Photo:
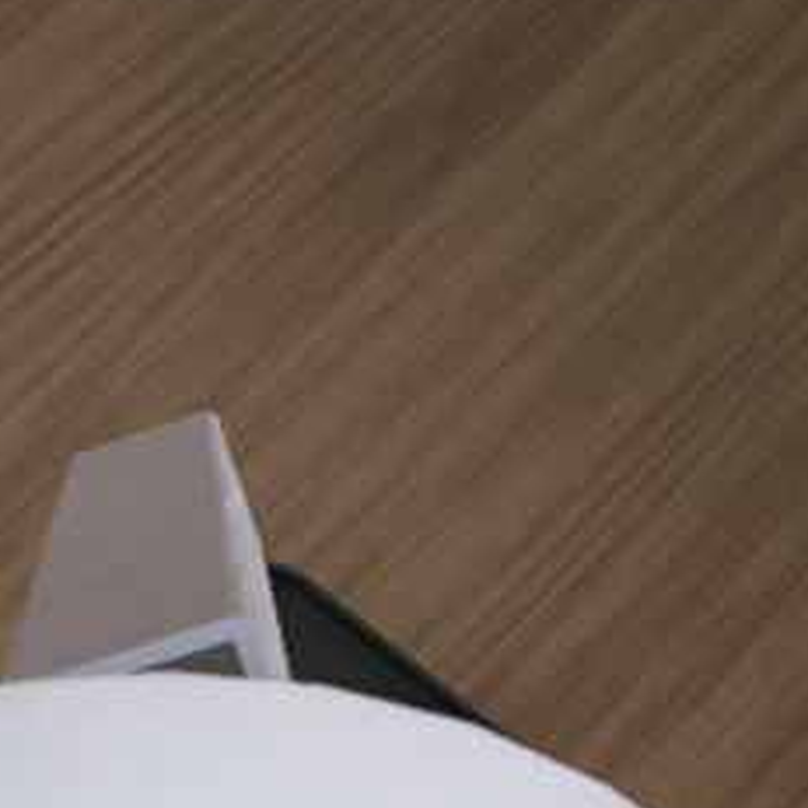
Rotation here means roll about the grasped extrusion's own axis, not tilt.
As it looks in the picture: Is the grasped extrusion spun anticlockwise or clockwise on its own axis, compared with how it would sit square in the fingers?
Anticlockwise
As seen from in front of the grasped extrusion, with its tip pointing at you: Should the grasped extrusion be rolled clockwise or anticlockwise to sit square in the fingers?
Anticlockwise
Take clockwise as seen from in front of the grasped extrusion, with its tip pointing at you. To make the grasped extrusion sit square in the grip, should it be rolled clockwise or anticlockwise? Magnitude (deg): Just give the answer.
Anticlockwise, 19°
